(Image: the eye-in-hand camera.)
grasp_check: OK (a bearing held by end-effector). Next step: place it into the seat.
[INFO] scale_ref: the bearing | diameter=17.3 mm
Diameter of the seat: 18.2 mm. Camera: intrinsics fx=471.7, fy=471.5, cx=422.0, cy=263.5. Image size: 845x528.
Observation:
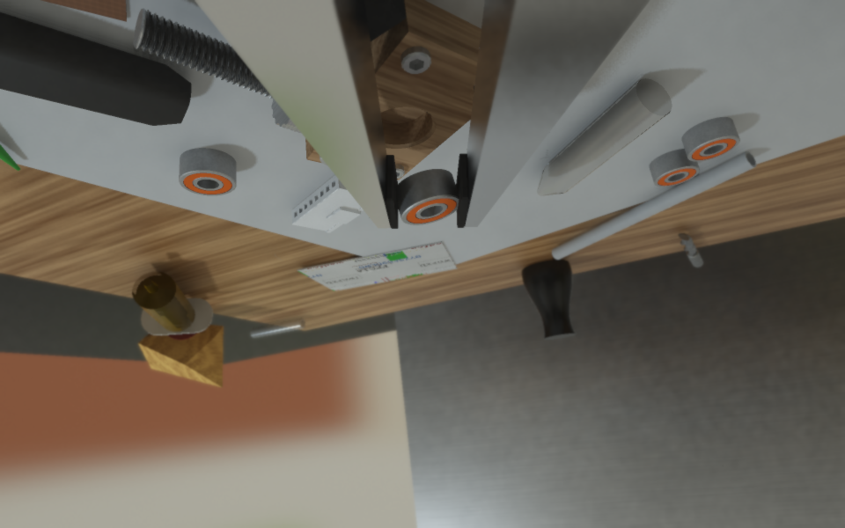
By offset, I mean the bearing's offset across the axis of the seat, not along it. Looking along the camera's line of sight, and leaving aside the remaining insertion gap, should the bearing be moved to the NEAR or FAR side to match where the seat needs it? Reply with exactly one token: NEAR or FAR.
NEAR
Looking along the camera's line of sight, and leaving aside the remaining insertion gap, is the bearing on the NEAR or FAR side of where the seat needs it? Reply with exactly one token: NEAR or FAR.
FAR
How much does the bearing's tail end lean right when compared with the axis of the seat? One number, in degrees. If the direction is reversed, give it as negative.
+9
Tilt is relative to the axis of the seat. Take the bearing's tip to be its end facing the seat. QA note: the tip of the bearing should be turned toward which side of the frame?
Right
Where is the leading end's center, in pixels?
[423, 185]
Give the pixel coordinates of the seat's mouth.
[401, 129]
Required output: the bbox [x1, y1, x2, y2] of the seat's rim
[369, 109, 433, 147]
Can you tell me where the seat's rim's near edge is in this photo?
[398, 109]
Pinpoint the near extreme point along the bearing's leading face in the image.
[422, 171]
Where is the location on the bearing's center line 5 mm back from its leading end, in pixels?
[428, 201]
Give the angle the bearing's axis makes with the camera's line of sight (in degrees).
64°
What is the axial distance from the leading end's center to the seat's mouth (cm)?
1.6 cm
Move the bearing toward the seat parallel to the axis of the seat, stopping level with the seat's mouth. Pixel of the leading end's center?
[417, 137]
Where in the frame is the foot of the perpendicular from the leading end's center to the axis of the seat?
[407, 178]
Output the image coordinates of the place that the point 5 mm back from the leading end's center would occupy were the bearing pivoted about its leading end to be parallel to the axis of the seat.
[425, 201]
